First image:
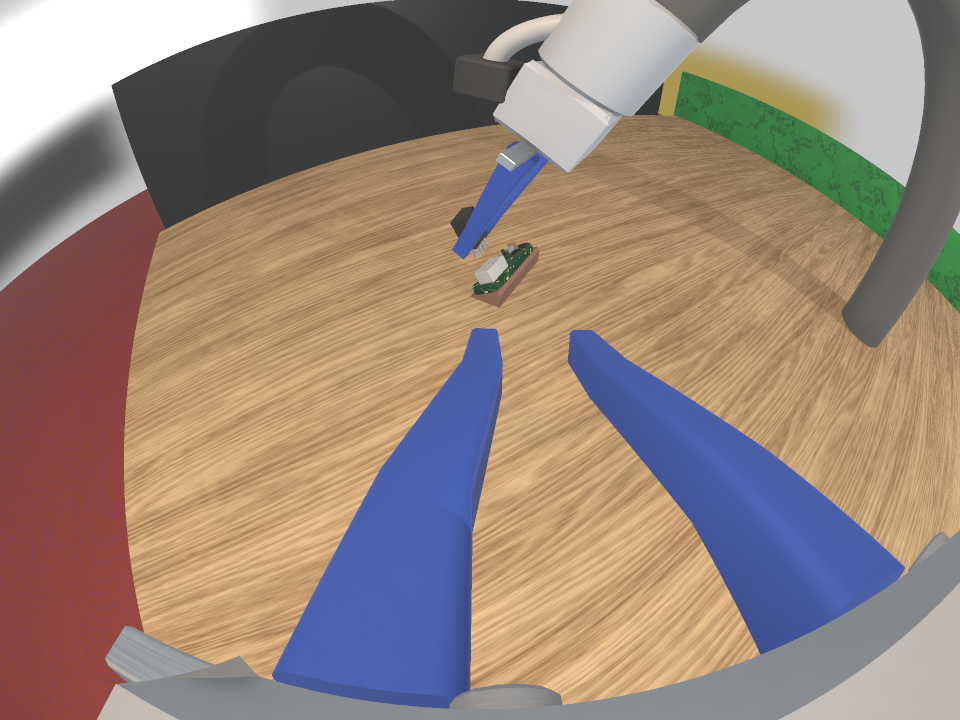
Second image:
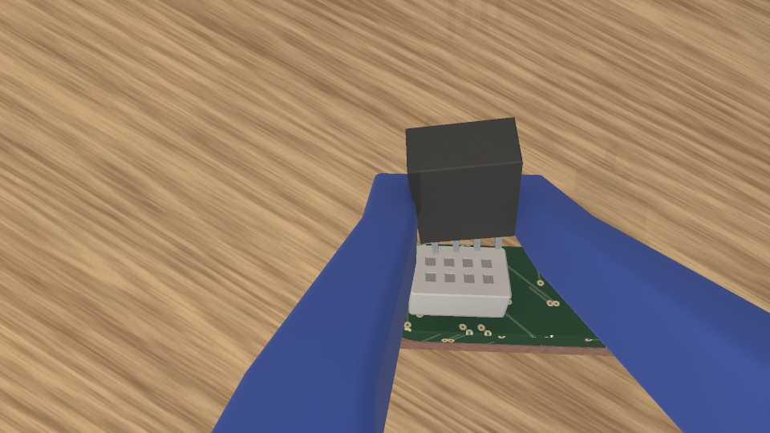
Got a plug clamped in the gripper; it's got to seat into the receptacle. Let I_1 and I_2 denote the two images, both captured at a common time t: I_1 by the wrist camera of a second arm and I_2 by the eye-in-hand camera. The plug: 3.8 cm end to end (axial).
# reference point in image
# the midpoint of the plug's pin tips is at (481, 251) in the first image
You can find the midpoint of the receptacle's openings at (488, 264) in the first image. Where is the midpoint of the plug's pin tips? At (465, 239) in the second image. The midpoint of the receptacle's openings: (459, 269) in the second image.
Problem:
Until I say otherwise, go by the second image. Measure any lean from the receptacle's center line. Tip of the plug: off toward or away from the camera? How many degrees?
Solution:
Away, 10°
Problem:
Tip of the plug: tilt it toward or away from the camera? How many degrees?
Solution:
Toward, 10°
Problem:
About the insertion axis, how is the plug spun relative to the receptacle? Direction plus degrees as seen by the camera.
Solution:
CCW 2°
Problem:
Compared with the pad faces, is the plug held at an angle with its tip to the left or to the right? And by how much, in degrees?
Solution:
right, 9°
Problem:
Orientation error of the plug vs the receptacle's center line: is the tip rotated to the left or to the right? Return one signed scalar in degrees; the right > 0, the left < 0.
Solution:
7
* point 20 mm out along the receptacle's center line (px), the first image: (477, 243)
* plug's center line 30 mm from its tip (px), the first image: (465, 221)
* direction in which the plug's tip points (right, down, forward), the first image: [0.41, 0.63, 0.66]
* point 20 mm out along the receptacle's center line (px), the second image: (469, 222)
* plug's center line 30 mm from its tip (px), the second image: (462, 167)
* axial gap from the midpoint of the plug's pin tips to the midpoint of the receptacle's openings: 12.8 mm
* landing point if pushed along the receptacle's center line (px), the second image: (459, 268)
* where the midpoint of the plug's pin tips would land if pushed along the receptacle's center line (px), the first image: (488, 264)
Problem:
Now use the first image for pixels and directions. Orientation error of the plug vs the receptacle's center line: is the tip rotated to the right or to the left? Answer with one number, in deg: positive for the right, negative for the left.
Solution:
0
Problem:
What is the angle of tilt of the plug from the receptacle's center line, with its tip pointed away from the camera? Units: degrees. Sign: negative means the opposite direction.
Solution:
12
